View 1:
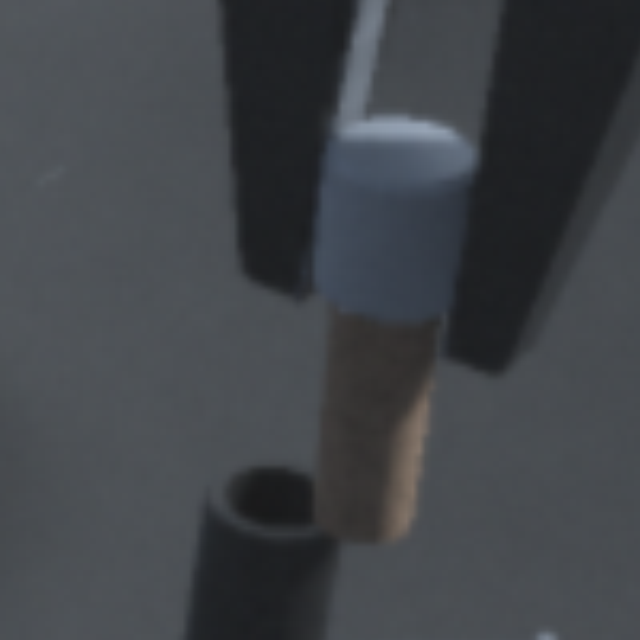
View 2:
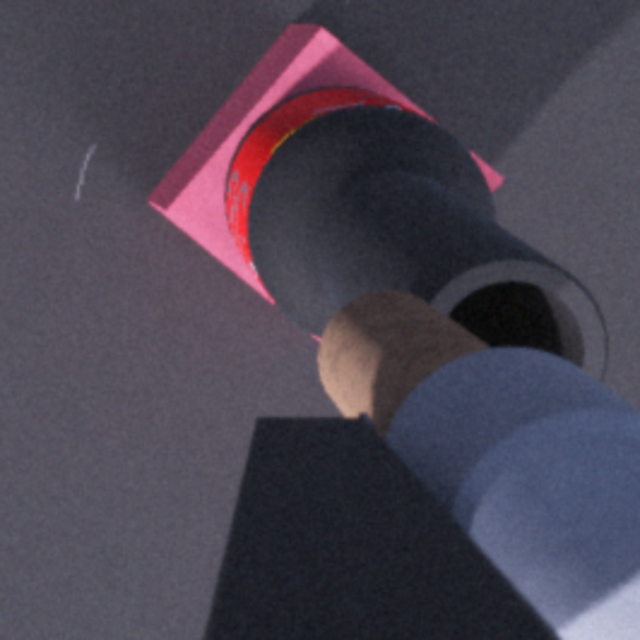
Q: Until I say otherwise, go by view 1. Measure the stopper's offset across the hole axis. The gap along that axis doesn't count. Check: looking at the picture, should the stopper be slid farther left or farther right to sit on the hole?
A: Farther left
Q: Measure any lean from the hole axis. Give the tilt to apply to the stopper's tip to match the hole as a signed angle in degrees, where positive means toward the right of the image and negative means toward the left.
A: -2.8°
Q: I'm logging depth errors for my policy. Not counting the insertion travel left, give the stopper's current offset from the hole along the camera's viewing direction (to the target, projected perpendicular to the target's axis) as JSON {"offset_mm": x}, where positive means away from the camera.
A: {"offset_mm": -4.1}
